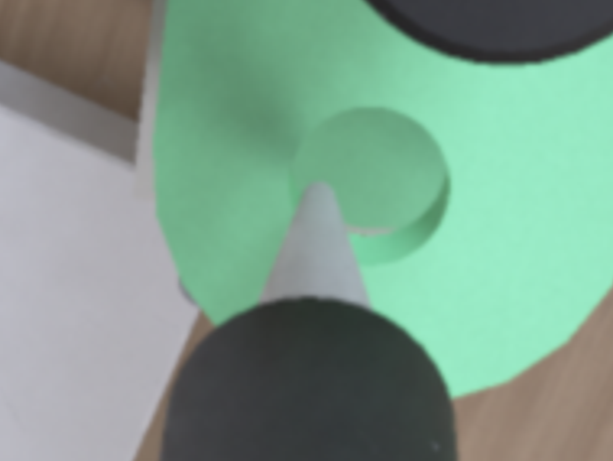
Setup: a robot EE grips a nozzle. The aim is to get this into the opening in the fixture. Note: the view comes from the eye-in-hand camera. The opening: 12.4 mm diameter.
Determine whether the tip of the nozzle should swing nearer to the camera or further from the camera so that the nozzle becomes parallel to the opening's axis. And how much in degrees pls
1° further

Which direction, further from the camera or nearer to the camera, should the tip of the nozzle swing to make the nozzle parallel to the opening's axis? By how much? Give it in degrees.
1° further

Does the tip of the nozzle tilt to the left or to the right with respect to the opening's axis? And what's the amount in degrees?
0°

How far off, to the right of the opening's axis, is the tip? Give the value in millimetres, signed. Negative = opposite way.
-4

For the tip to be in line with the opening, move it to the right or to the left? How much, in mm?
4 mm right

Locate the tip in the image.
(318, 196)

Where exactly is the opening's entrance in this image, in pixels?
(369, 187)

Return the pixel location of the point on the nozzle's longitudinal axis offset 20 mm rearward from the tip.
(315, 301)

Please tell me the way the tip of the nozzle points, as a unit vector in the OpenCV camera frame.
[0.00, -0.58, 0.81]

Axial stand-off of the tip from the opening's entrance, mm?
3 mm

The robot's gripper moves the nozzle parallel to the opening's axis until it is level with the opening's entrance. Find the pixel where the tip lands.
(319, 182)
